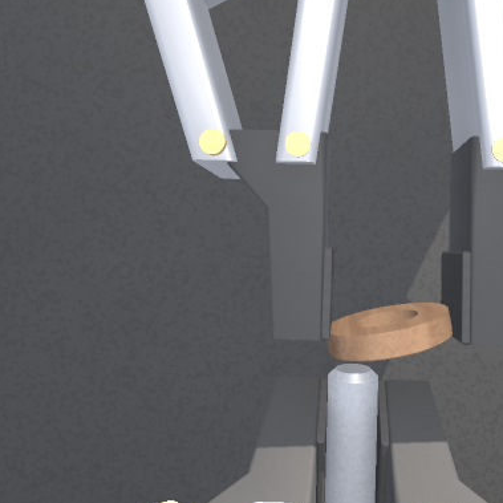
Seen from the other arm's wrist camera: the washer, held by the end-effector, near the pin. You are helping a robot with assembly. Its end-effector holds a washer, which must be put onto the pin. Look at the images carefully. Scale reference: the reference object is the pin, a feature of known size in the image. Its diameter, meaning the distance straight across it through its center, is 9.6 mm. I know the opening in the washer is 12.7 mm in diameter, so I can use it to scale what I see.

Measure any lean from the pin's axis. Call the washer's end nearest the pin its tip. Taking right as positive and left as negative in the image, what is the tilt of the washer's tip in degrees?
12°

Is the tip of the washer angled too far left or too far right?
Too far right

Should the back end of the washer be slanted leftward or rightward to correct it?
It should be slanted rightward.

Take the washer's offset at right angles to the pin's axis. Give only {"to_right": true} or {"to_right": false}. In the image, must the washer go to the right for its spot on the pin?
{"to_right": false}

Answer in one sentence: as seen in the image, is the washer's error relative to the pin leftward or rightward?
Its error is rightward.

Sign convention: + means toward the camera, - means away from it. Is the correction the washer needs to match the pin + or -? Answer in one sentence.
The correction is +.

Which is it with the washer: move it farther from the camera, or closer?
Move it closer to the camera, 4 mm.
